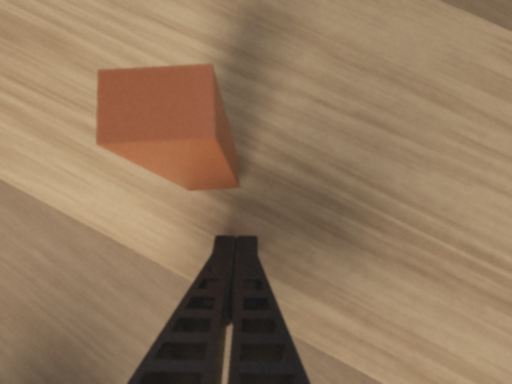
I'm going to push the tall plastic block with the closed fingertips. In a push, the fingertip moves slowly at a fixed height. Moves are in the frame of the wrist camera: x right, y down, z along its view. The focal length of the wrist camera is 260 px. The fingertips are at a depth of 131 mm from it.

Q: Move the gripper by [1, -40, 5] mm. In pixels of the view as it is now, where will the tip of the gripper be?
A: [238, 166]

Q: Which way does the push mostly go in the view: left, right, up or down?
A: up

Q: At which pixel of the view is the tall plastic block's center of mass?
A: [196, 152]

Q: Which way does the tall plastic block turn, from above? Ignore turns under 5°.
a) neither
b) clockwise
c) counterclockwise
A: c
